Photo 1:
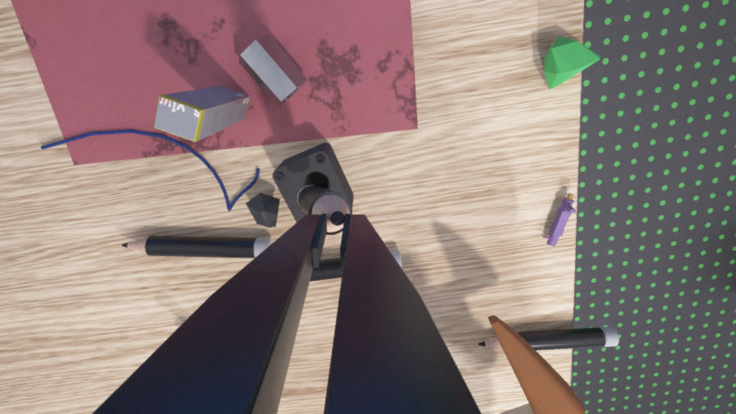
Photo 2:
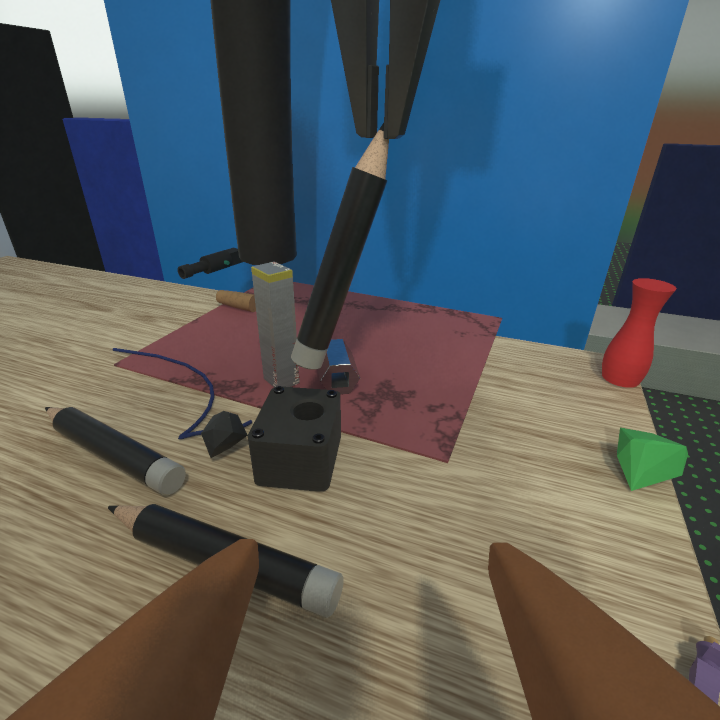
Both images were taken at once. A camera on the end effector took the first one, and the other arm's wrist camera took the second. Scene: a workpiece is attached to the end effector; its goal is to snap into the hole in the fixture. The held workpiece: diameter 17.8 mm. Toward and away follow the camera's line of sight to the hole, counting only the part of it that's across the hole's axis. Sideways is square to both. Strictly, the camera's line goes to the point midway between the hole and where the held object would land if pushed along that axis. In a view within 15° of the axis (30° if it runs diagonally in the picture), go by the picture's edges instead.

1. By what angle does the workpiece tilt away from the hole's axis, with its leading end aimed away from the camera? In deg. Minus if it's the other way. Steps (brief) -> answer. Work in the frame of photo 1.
Leading end at [310, 198]
50 mm back along its center line: [317, 203]
If it were straight, that would be at [297, 228]
The difference has a component of 28.4 px closer to the camera
At about 1.7 px/mm, that's 28.4 / 1.7 = 16.7 mm
Its tail end leans asin(16.7 / 50) = 20° that way, so its leading end points farther from the camera
Final answer: +20
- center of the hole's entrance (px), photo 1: [316, 184]
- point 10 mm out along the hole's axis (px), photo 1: [314, 188]
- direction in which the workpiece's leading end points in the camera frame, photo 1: [-0.23, -0.08, 0.97]
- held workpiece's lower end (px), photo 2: [306, 362]
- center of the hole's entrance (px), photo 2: [308, 409]
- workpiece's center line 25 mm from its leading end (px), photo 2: [319, 322]
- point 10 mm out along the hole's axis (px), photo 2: [307, 395]
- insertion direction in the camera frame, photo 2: [-0.01, 0.87, 0.50]
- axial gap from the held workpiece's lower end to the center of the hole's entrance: 32.0 mm
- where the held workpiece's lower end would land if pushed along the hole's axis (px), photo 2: [308, 409]
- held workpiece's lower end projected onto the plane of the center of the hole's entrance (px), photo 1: [316, 184]
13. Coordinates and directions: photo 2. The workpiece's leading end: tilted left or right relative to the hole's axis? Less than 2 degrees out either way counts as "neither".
left
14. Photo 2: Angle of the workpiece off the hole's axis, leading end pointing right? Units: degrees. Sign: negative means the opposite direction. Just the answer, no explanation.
-20
